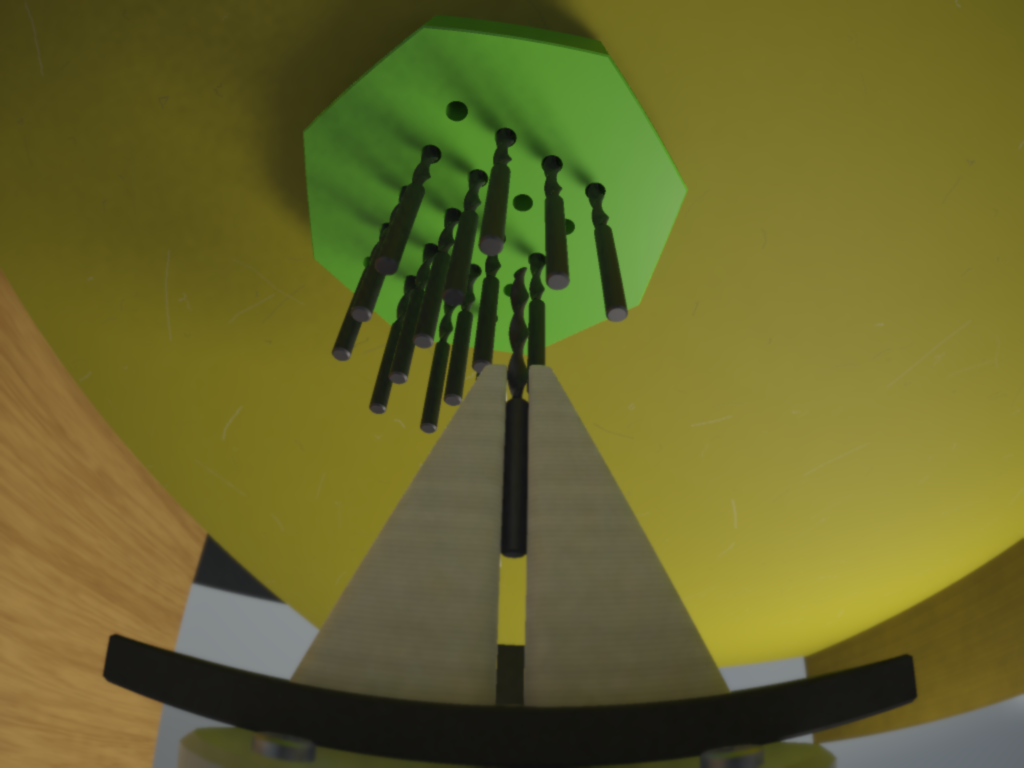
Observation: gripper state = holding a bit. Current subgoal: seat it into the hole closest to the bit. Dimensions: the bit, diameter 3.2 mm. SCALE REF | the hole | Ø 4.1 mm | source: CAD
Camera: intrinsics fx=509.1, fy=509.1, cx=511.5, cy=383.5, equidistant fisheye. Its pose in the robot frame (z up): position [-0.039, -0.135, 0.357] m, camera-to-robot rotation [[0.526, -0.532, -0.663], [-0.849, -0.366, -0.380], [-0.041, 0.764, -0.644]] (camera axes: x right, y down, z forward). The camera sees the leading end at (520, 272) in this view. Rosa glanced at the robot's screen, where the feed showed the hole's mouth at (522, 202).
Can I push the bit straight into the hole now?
Not yet. Swing the bit's back end 5 degrees to the near side, pivoting on its leading end. Move the bit 3.0 mm to the near side. Then guide it straight in.

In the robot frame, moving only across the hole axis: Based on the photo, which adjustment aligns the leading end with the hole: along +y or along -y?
+y

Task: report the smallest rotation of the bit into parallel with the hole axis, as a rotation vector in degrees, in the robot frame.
[-3, 4, 0]

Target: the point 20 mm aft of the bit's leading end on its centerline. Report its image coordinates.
(518, 365)

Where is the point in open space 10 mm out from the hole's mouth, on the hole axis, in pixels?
(521, 229)

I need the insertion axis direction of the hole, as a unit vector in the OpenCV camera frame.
[0.04, -0.76, 0.64]

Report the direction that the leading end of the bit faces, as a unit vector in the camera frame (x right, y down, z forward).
[0.03, -0.82, 0.58]

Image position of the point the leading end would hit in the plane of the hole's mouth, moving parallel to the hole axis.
(522, 215)
